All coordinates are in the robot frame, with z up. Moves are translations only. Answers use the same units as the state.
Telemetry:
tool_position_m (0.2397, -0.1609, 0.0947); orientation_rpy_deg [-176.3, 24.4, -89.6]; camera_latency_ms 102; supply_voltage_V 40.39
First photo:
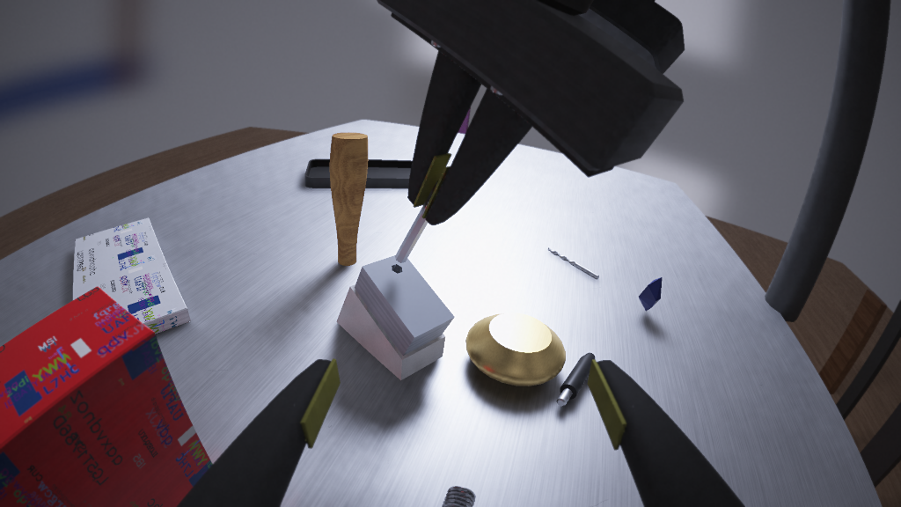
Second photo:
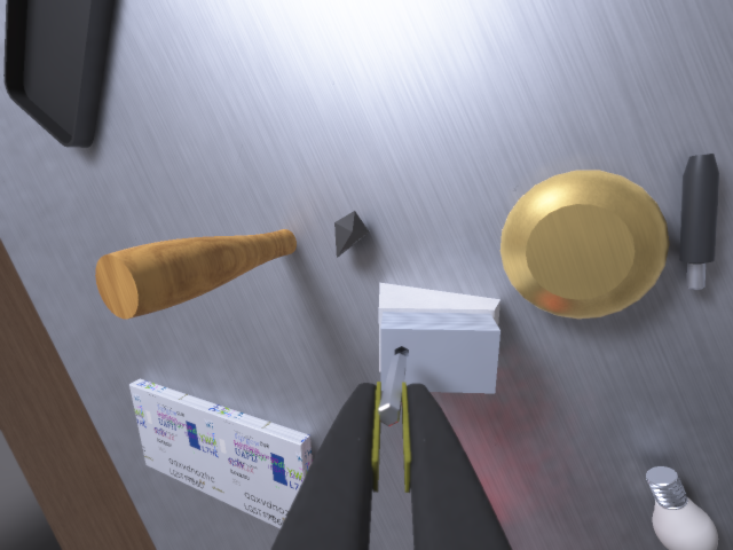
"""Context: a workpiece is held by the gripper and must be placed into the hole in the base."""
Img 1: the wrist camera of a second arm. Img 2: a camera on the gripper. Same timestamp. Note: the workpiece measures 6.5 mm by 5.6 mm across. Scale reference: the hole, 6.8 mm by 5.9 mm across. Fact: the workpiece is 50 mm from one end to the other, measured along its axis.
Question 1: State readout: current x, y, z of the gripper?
(0.2397, -0.1609, 0.0947)

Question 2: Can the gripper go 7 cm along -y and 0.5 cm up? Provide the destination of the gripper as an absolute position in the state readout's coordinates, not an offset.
(0.2397, -0.2309, 0.0997)
